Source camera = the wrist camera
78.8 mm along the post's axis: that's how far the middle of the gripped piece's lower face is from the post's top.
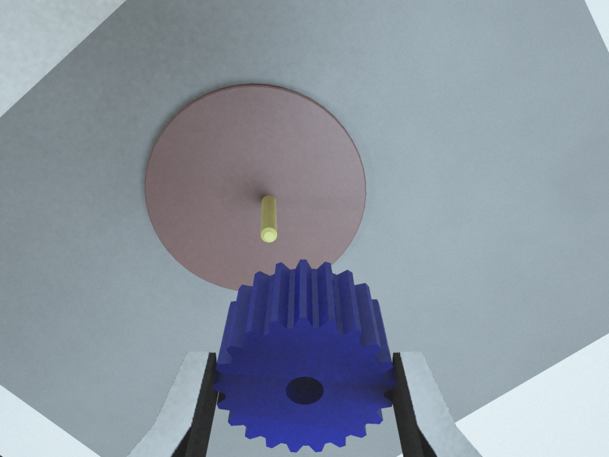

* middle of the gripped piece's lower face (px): x=304, y=325
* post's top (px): x=268, y=236
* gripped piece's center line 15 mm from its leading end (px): x=304, y=373
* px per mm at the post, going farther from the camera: 2.4
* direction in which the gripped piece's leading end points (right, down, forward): [0.00, -0.47, 0.88]
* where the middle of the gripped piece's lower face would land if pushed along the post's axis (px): x=290, y=200
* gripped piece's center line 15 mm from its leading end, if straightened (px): x=309, y=369
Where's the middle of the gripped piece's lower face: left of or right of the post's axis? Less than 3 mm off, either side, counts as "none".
right
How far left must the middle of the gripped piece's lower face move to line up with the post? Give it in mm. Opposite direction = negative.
8.9
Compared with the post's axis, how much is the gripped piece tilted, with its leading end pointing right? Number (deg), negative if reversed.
4
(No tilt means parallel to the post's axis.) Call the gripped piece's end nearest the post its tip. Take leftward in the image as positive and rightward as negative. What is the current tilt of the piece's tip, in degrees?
-4°
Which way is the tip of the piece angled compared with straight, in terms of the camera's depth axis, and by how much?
Toward the camera, 3°
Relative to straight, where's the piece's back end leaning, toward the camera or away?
It's leaning away from the camera.
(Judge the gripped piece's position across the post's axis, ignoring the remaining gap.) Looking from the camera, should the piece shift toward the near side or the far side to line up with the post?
Far side
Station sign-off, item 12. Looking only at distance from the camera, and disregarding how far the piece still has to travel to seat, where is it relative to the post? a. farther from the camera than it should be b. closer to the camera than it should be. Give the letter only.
b
